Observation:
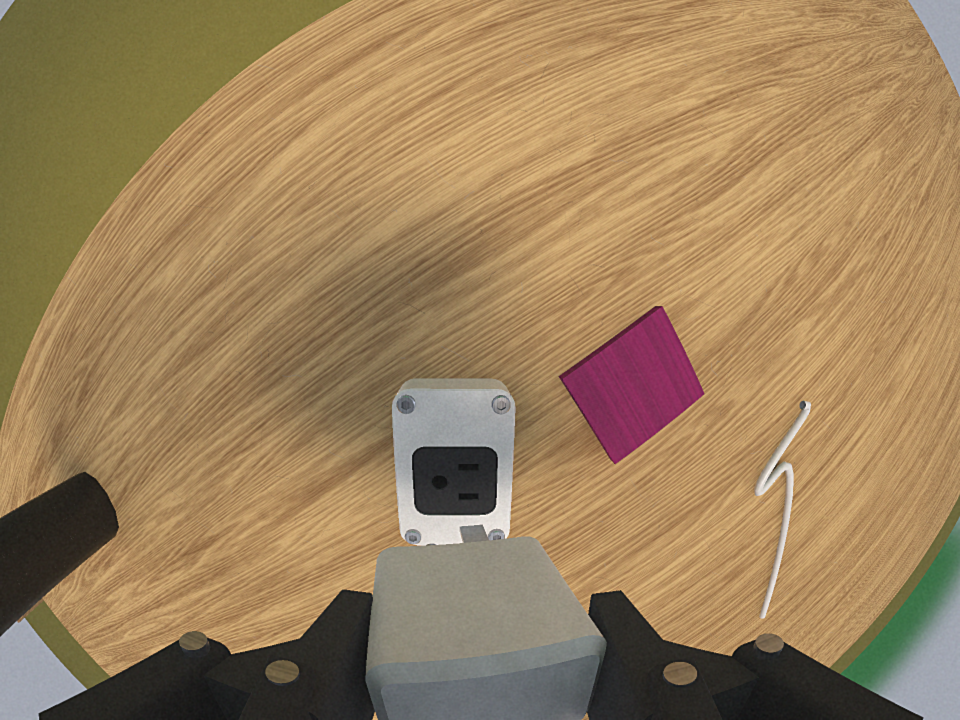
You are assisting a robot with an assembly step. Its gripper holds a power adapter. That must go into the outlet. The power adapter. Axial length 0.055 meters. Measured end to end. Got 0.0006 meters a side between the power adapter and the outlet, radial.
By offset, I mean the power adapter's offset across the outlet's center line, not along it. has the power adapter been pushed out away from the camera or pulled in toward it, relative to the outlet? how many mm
pulled in toward the camera, 2.2 mm
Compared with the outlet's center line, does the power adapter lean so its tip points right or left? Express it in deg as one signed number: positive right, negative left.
-6
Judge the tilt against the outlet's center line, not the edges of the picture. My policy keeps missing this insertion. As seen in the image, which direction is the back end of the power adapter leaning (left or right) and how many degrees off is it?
Right, 6 degrees
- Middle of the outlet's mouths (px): (455, 482)
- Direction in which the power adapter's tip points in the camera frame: [-0.18, -0.06, 0.98]
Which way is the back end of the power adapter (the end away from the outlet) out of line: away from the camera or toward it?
Toward it
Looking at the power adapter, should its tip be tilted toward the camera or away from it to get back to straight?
toward
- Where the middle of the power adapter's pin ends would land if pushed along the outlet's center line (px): (453, 477)
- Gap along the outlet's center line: 45.4 mm
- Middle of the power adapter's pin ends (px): (452, 548)
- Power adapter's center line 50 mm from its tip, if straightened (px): (454, 704)
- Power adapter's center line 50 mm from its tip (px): (488, 689)
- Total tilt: 8°
